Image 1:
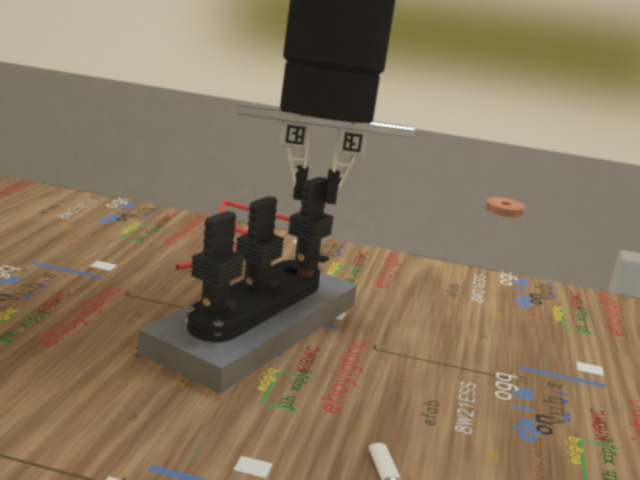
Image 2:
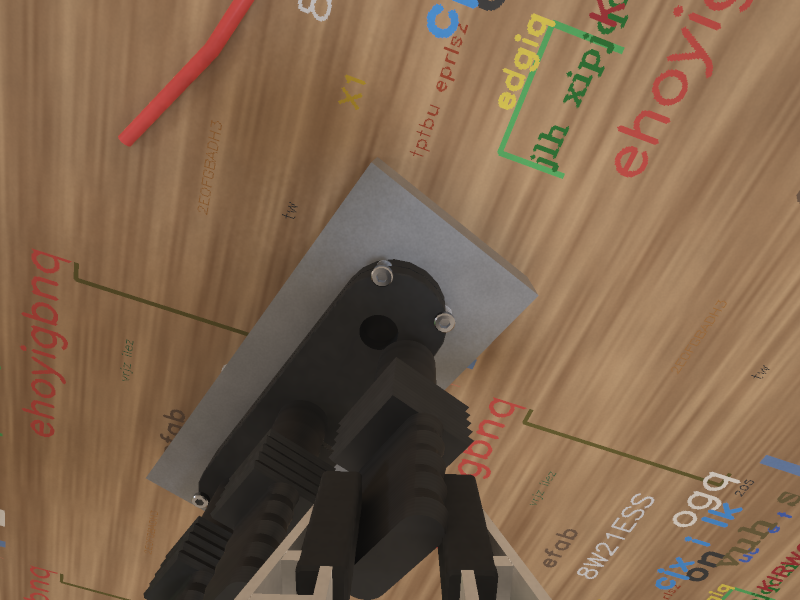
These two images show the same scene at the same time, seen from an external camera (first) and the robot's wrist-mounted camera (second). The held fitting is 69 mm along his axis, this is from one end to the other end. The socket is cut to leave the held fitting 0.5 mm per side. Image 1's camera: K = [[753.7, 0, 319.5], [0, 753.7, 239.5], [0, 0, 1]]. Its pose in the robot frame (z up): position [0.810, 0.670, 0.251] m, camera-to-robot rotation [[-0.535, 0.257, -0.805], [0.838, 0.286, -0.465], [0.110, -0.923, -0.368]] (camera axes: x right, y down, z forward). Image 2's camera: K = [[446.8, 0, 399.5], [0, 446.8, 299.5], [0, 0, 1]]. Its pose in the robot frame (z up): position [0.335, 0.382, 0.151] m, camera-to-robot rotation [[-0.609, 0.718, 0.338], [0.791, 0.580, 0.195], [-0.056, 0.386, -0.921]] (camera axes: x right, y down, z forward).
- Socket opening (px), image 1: (292, 270)
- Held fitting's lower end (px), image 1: (305, 274)
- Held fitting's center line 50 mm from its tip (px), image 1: (312, 207)
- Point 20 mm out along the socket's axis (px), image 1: (294, 244)
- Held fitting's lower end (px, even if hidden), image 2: (407, 355)
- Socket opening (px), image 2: (378, 332)
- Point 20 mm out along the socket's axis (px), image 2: (371, 367)
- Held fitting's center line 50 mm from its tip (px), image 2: (398, 474)
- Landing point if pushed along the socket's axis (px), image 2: (407, 353)
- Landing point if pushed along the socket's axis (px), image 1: (305, 275)

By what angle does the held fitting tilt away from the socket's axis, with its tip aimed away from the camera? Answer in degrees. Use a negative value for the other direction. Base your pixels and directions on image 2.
1.1

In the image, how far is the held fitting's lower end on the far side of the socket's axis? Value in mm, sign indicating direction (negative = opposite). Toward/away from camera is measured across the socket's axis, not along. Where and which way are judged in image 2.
5.7

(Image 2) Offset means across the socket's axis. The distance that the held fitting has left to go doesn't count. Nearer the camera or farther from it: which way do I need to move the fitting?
Nearer the camera.

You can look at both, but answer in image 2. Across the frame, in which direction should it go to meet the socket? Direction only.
left

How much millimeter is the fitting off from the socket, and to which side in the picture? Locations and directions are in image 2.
9.7 mm to the right
